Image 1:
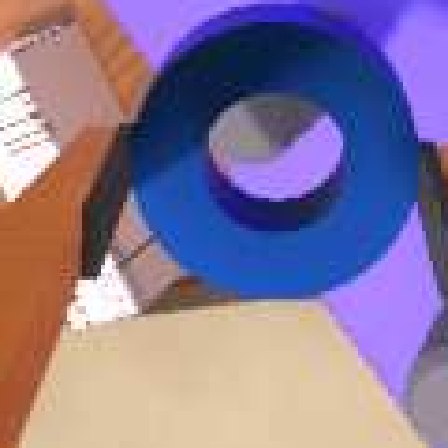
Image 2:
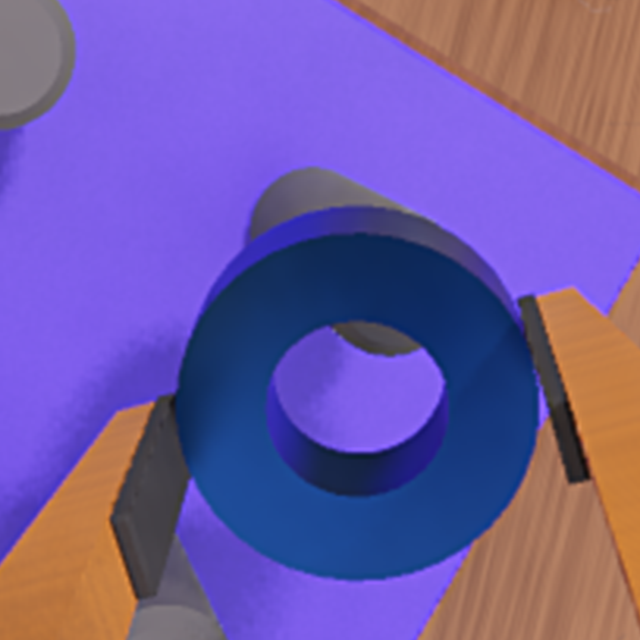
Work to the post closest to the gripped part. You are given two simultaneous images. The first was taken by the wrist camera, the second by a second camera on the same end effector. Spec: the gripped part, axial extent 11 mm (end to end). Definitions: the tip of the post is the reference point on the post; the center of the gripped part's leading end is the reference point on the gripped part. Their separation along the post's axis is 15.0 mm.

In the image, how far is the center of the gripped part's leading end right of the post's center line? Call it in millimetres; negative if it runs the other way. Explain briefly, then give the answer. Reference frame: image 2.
Leading end at (358, 370), post at (398, 286)
Gap along the axis ≈ 15.0 mm
Pushed straight on, it lands at (320, 336)
Its miss has a component of 77.7 px left
Scale that way ≈ 9.56 px/mm
Offset = 77.7 / 9.56 = 8.1 mm
Final answer: -8.1
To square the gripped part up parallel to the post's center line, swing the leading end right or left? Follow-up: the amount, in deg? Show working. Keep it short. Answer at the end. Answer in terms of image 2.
Leading end at (358, 370)
10 mm back along its center line: (357, 406)
If it were straight, that would be at (388, 397)
The difference has a component of 30.0 px left
At about 11.13 px/mm, that's 30.0 / 11.13 = 2.7 mm
Its rear end leans asin(2.7 / 10) = 16° that way, so its leading end points right
Final answer: left, 16°
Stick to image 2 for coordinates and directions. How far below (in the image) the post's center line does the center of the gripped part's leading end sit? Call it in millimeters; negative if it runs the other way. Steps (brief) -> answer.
Leading end at (358, 370), post at (398, 286)
Gap along the axis ≈ 15.0 mm
Pushed straight on, it lands at (320, 336)
Its miss has a component of 45.8 px down in the image
Scale that way ≈ 9.71 px/mm
Offset = 45.8 / 9.71 = 4.7 mm
Final answer: +4.7
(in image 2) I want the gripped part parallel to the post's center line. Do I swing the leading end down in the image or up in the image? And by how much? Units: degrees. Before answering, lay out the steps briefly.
Leading end at (358, 370)
10 mm back along its center line: (357, 406)
If it were straight, that would be at (388, 397)
The difference has a component of 7.9 px down in the image
At about 11.25 px/mm, that's 7.9 / 11.25 = 0.7 mm
Its rear end leans asin(0.7 / 10) = 4° that way, so its leading end points up in the image
Final answer: down, 4°
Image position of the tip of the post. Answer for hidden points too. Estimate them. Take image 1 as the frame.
(241, 110)
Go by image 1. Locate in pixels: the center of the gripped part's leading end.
(276, 134)
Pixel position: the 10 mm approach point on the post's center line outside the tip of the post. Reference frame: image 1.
(215, 130)
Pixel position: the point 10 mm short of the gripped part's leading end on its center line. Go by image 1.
(274, 161)
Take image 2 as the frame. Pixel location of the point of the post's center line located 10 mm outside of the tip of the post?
(427, 305)
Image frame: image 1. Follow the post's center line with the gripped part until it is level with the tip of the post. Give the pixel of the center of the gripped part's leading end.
(311, 103)
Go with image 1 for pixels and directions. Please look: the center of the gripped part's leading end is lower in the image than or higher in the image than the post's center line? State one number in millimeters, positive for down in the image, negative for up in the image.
-1.7
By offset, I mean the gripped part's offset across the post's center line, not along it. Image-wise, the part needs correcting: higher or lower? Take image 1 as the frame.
Lower
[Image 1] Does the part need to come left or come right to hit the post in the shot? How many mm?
Left, 9.2 mm
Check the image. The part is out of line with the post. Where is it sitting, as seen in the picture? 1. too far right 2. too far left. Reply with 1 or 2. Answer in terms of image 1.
1
